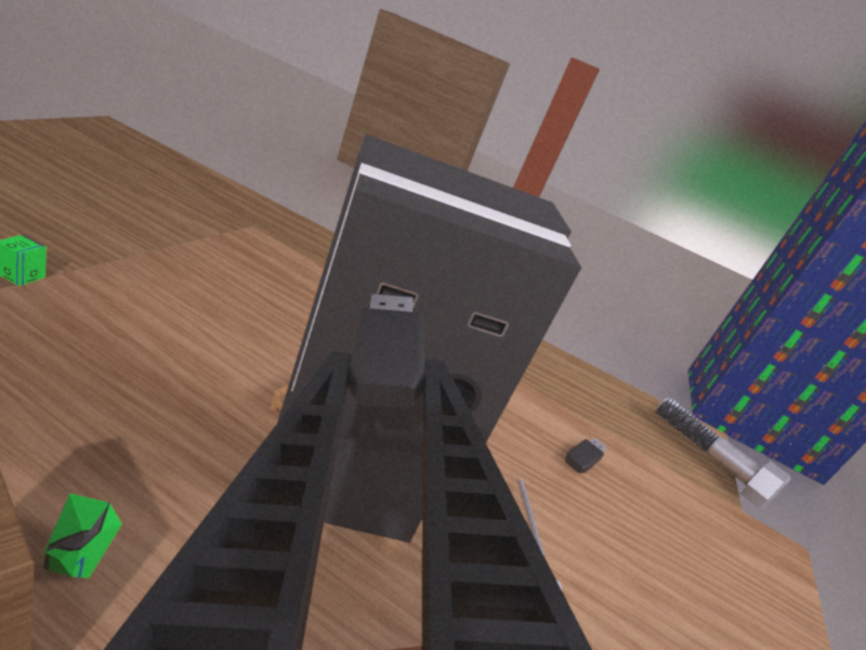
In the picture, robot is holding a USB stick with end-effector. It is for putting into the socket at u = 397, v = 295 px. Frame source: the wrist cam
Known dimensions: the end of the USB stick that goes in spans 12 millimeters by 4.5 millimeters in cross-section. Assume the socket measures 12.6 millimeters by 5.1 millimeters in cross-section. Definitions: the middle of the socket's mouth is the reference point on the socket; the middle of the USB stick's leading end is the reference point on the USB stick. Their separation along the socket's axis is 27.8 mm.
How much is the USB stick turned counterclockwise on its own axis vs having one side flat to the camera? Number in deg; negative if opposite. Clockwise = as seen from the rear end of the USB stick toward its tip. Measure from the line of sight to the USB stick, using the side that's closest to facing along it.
-1

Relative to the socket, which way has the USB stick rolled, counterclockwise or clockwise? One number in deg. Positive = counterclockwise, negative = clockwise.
14

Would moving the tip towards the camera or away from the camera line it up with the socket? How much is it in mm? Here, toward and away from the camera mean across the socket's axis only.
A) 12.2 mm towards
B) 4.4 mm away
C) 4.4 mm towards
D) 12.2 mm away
D

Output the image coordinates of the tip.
(391,302)

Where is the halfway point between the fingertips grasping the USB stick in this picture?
(387,366)

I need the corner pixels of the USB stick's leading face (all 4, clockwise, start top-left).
(371,293), (412,297), (411,310), (371,307)

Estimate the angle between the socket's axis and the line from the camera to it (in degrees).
28°

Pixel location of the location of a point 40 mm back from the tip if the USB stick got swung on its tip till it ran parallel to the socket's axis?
(385,382)

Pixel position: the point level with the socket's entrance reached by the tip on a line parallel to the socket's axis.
(395,263)
